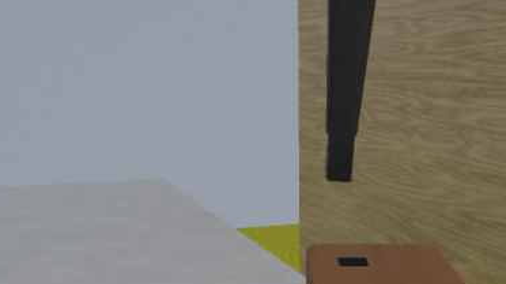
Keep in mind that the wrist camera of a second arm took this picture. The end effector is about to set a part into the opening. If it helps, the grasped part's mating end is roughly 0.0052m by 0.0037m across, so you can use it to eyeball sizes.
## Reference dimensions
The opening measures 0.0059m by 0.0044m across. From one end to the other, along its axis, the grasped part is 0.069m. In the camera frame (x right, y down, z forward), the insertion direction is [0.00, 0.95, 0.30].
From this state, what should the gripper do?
Tilt the part's rear end 2.9° left, pivoting on its leading end. Shift the part 2.6 mm right and 4.0 mm toward the camera. Then push it straight in.
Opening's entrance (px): (352, 261)
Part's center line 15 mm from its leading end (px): (345, 76)
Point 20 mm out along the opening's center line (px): (357, 125)
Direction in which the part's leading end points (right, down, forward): [-0.05, 0.95, 0.30]
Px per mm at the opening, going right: 6.7
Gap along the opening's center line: 11.7 mm
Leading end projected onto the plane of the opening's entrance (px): (335, 255)
